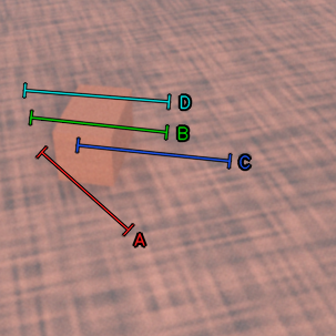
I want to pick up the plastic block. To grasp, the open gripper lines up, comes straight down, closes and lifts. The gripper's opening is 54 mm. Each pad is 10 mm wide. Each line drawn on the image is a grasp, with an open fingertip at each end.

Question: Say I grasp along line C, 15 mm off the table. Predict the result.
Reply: A finger hits the plastic block on the way in.
